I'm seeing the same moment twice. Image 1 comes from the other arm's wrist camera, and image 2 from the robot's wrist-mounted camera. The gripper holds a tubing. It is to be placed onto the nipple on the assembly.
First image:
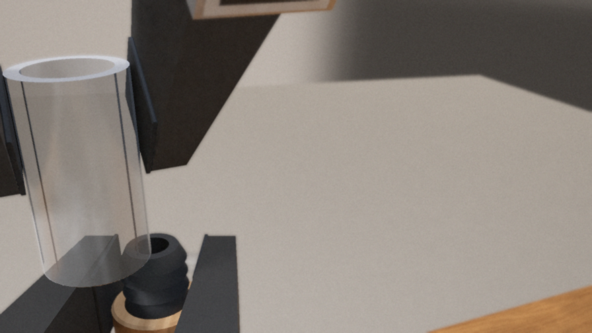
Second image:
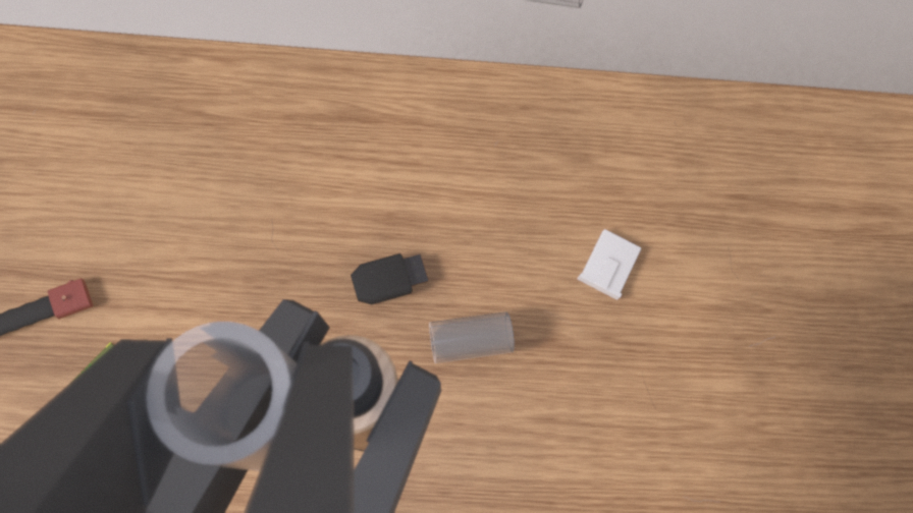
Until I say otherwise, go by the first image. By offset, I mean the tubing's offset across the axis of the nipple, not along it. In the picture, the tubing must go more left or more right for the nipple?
More right
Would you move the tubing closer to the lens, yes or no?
No
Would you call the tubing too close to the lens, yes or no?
Yes
